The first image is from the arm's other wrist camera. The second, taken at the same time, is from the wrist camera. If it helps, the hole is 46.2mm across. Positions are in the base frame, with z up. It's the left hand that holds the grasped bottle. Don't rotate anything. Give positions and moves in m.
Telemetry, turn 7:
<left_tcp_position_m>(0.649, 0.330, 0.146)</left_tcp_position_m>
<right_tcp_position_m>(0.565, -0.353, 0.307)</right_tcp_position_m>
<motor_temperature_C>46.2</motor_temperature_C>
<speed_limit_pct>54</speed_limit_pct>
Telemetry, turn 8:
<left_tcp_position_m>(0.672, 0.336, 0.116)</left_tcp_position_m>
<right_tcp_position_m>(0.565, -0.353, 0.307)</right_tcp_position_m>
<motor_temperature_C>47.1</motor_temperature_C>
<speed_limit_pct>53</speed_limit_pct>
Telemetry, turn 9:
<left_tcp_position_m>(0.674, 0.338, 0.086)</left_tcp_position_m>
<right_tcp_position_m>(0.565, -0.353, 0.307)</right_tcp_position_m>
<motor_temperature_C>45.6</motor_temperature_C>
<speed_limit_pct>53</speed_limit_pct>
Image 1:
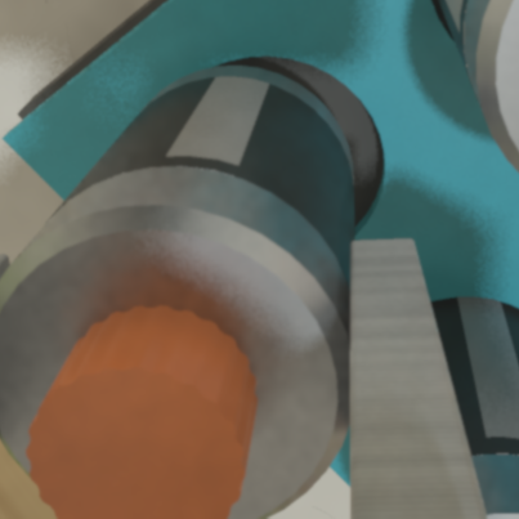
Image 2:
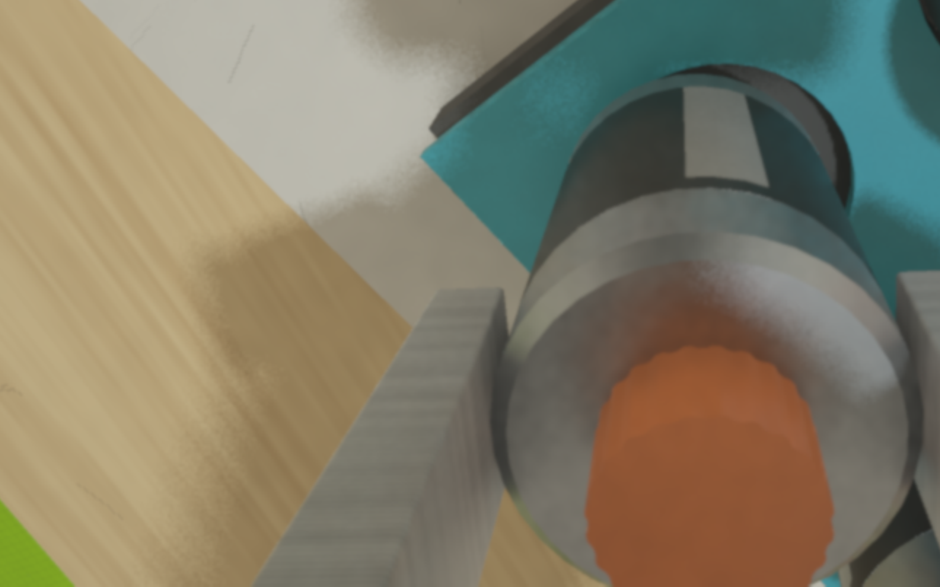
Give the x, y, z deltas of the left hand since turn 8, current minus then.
(0.002, 0.002, -0.030)
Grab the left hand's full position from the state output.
(0.674, 0.338, 0.086)
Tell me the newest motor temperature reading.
45.6 C
